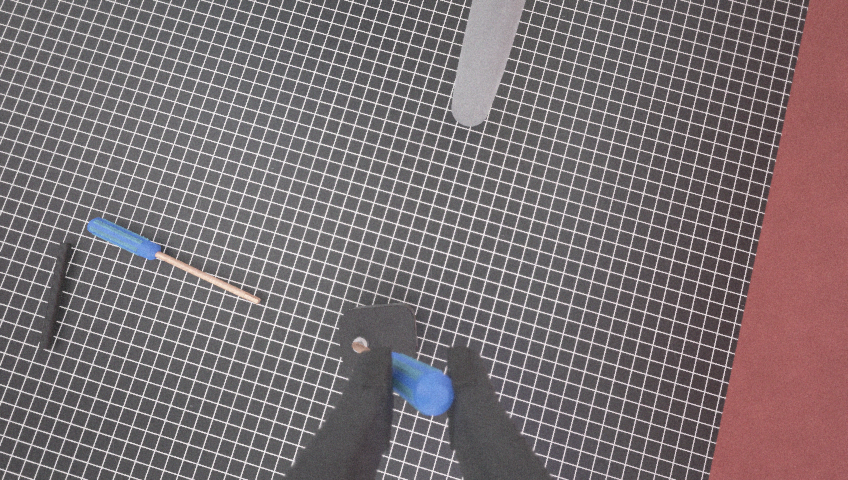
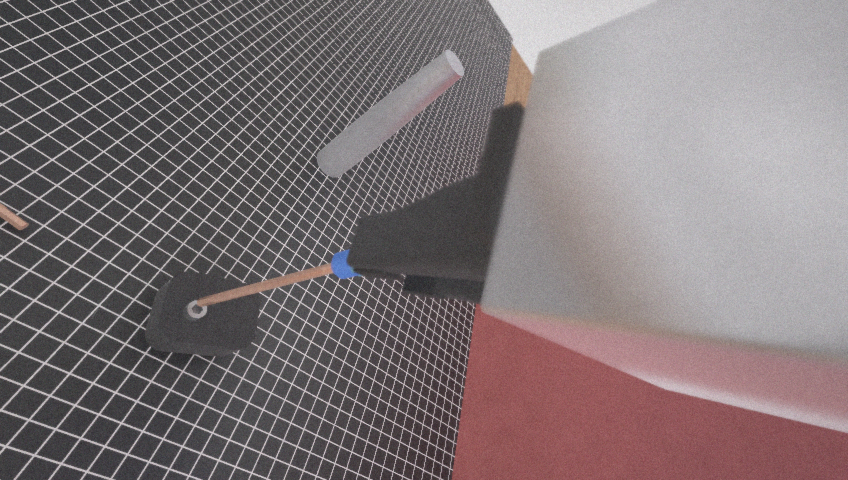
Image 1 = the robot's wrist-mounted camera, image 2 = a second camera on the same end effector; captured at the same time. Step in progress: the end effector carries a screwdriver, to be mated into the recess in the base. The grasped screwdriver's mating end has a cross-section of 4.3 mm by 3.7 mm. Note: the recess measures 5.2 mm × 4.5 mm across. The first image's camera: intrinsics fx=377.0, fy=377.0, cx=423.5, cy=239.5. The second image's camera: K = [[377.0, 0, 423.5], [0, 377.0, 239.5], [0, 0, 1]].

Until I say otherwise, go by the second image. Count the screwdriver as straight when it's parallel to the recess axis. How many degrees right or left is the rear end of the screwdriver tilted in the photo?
20° right.
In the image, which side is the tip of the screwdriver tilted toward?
Left
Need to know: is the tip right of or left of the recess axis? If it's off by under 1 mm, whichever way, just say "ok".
Left
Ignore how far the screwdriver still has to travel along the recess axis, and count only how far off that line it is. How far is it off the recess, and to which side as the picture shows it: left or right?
1 mm to the left
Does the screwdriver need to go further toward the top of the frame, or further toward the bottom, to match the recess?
Further toward the bottom
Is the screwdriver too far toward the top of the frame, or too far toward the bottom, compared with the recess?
Too far toward the top
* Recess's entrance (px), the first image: (359,345)
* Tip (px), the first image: (355,345)
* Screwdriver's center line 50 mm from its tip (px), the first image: (374,357)
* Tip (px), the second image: (200,302)
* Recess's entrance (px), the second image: (197,309)
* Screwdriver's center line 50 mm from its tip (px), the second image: (283,280)
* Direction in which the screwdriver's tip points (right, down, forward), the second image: [-0.92, 0.24, 0.31]
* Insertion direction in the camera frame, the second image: [-0.72, 0.34, 0.60]
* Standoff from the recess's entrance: 7 mm
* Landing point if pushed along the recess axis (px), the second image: (195,306)
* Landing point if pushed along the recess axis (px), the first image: (357,343)
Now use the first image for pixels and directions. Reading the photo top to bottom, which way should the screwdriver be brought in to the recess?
Toward the bottom
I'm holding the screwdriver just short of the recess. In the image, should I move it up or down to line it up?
down
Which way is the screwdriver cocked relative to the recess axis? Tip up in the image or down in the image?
Down
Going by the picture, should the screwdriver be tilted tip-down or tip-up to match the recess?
tip-up
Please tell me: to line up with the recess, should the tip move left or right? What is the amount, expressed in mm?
Right, 1 mm
